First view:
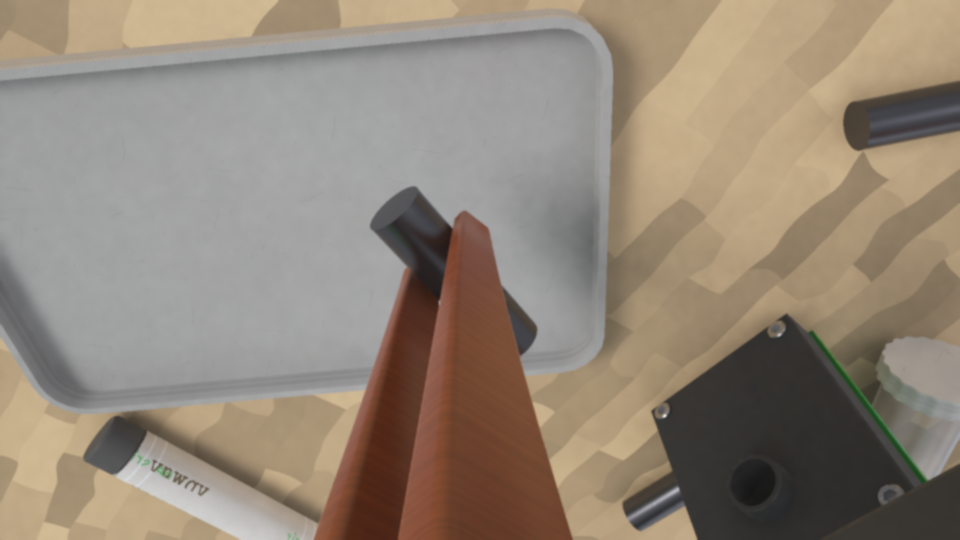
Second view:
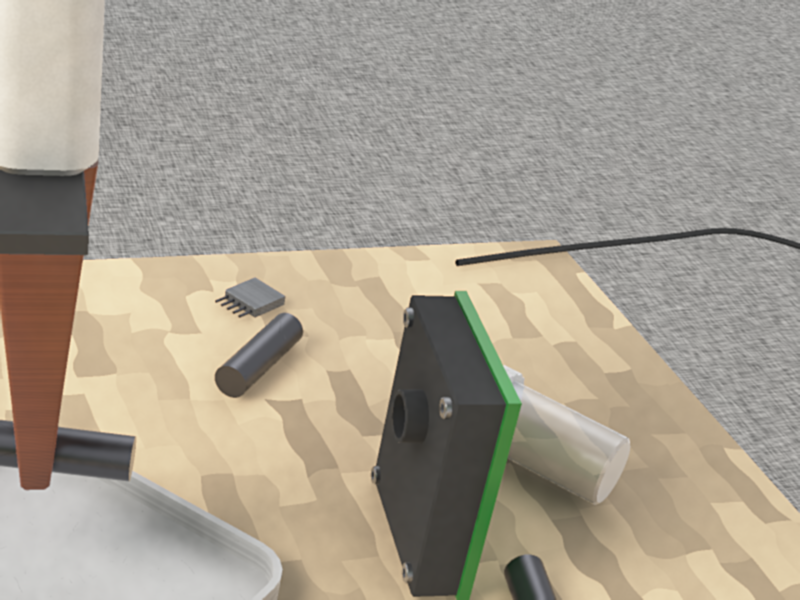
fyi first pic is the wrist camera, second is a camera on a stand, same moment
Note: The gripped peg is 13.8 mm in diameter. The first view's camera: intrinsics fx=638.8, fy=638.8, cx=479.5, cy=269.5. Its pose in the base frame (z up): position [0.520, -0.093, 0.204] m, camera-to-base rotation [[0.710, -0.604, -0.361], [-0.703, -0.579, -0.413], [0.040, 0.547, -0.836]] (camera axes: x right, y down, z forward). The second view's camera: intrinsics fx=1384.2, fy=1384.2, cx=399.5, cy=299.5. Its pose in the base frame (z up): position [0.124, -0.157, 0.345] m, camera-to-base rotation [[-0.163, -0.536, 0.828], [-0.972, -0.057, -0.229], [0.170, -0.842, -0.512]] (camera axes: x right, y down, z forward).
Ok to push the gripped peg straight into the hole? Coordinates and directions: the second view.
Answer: No. Tilt the gripped peg's rear end 7 degrees down in the image and 10 degrees toward the camera, pivoting on its tip. Shift the gripped peg 13.0 mm up in the image and 3.3 mm away from the camera. Then slide it straight in.
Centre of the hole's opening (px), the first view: (752, 482)
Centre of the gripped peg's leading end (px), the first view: (514, 340)
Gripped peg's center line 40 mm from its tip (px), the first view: (415, 231)
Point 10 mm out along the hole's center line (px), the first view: (732, 467)
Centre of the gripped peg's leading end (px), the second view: (132, 458)
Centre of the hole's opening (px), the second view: (398, 416)
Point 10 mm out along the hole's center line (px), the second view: (368, 416)
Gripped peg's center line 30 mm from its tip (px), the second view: (31, 446)
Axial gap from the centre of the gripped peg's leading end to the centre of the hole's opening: 84.4 mm
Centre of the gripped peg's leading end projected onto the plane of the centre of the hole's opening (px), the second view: (401, 456)
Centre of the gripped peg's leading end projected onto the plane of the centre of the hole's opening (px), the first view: (713, 477)
